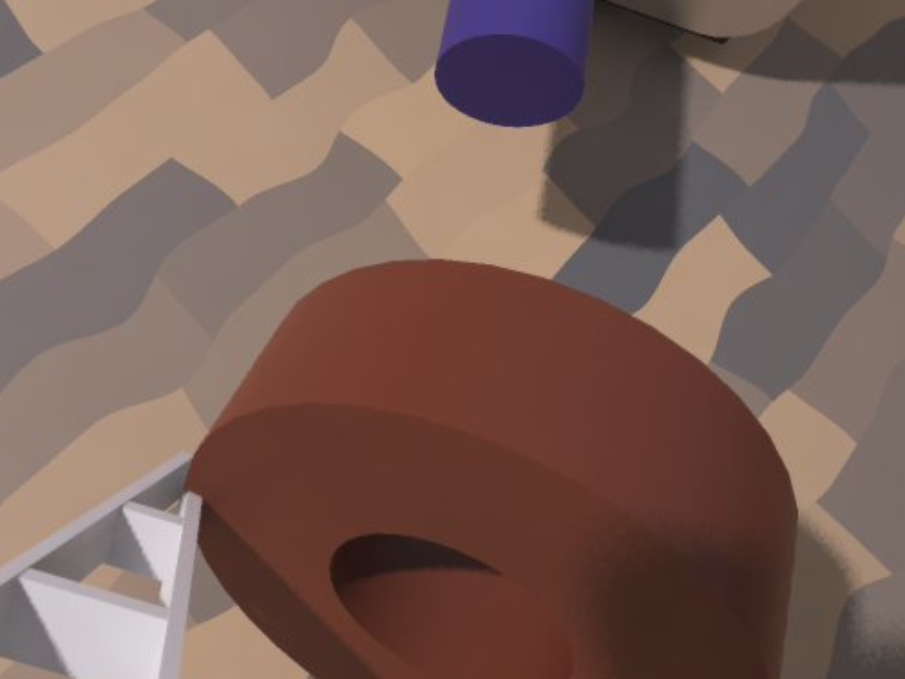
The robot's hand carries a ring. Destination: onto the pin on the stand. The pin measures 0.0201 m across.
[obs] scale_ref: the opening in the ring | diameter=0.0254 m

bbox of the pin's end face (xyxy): [434, 34, 583, 127]
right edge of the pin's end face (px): [583, 92]
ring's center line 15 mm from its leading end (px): [462, 575]
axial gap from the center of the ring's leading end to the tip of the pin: 51 mm
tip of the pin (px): [507, 83]
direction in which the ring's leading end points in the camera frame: [0.43, -0.58, 0.69]
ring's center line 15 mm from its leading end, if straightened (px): [486, 600]
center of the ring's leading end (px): [505, 463]
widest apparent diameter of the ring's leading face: 561 px
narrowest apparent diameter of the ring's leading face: 324 px
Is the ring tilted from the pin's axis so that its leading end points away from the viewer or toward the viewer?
away
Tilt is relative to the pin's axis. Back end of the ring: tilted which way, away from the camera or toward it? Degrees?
Toward the camera, 19°
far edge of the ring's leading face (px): [466, 593]
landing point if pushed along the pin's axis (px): [553, 104]
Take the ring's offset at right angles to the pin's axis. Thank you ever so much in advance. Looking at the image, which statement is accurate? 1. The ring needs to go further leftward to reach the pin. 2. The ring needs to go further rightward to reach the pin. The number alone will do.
1
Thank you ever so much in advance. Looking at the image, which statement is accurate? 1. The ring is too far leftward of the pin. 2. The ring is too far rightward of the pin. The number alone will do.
2
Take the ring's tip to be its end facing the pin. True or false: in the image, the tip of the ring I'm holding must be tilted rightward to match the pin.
False
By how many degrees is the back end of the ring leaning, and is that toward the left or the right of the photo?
11°, toward the left.
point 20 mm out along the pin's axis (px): [487, 207]
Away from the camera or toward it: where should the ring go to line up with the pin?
Toward it
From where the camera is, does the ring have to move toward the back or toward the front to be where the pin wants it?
front
